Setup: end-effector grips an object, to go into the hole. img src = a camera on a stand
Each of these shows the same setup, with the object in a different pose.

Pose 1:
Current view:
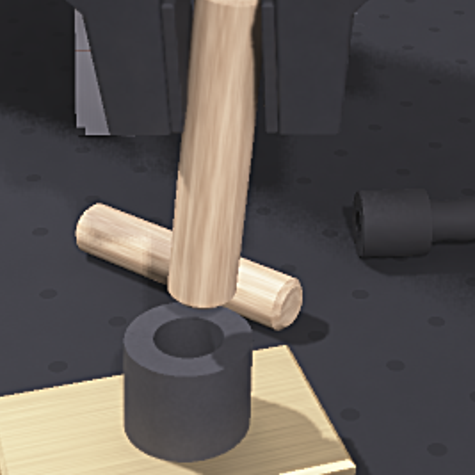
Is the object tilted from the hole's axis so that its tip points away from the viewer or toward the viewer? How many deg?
away, 3 deg
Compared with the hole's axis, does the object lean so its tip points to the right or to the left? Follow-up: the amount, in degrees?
left, 4 deg
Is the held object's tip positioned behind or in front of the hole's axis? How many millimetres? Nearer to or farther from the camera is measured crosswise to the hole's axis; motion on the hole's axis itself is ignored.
0 mm
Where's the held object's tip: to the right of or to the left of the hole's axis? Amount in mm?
right, 2 mm
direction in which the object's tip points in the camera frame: [-0.13, 0.93, 0.35]
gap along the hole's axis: 9 mm

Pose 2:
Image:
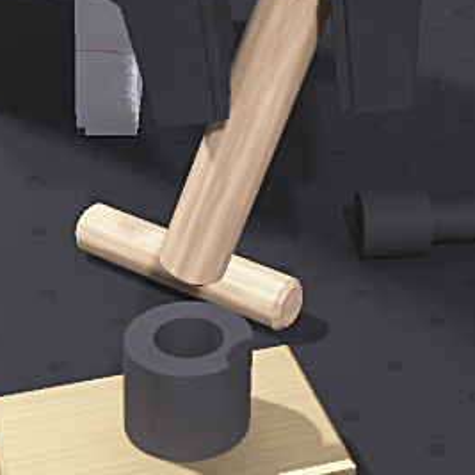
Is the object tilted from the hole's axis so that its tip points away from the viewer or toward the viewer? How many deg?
away, 4 deg
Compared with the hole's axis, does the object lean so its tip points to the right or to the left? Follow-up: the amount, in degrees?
left, 17 deg
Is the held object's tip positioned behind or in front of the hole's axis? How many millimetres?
0 mm
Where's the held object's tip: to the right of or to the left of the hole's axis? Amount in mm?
0 mm
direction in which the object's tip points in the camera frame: [-0.36, 0.88, 0.32]
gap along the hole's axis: 13 mm

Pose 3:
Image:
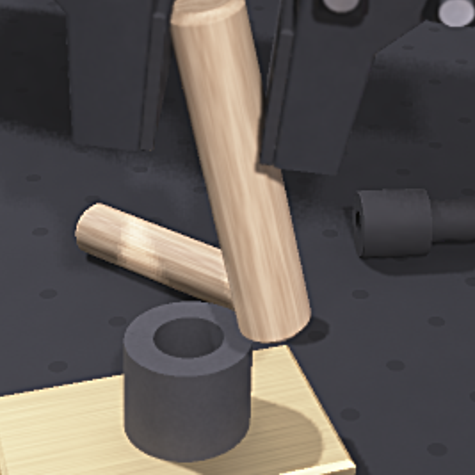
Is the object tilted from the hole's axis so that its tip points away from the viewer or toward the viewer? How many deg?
away, 2 deg
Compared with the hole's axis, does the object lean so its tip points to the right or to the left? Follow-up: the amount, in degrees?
right, 13 deg
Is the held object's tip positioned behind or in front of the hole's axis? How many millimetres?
in front, 16 mm
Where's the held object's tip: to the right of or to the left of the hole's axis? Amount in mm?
right, 14 mm
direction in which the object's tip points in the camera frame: [0.16, 0.92, 0.36]
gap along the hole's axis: 13 mm

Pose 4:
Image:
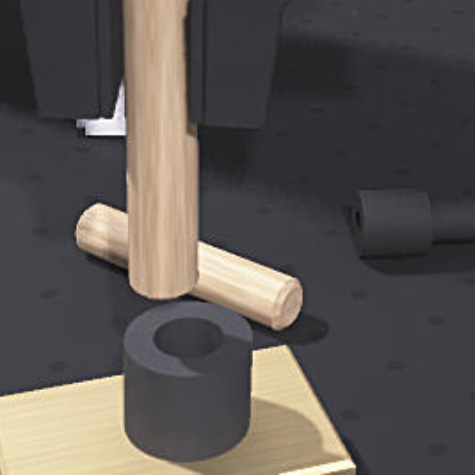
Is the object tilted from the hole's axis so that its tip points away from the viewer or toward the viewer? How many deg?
away, 3 deg
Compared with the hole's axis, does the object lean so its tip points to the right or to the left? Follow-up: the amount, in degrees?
right, 1 deg
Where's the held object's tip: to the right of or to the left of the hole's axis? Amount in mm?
left, 4 mm
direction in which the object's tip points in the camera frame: [-0.04, 0.93, 0.36]
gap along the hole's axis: 10 mm

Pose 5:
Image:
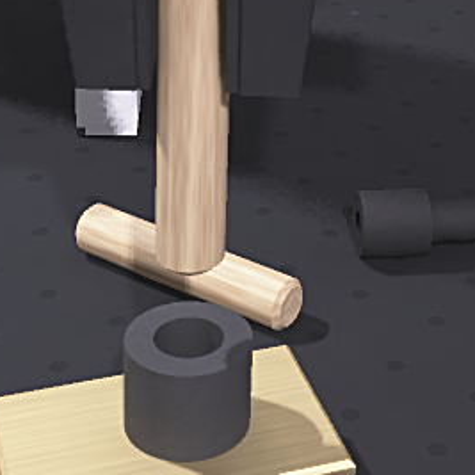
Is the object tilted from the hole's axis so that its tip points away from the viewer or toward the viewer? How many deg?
0 deg
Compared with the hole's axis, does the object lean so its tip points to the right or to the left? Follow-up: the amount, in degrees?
0 deg
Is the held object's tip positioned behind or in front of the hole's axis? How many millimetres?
0 mm
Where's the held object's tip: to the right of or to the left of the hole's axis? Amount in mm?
0 mm
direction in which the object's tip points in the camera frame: [-0.06, 0.95, 0.32]
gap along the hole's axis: 15 mm

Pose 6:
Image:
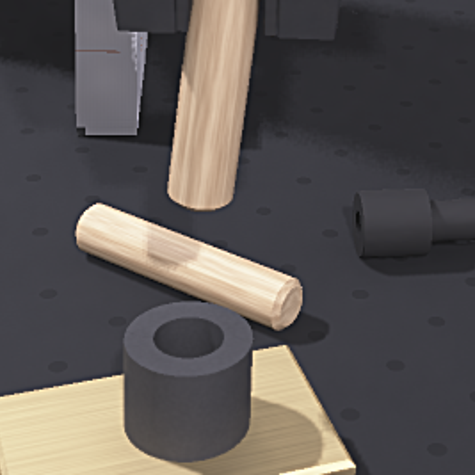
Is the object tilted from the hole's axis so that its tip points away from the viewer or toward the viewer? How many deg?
away, 1 deg
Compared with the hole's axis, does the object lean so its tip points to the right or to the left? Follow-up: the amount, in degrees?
left, 6 deg
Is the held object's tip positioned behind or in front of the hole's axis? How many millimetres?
behind, 14 mm
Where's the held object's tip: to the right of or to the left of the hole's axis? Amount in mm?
right, 1 mm
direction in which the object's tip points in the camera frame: [-0.15, 0.93, 0.32]
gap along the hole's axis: 19 mm
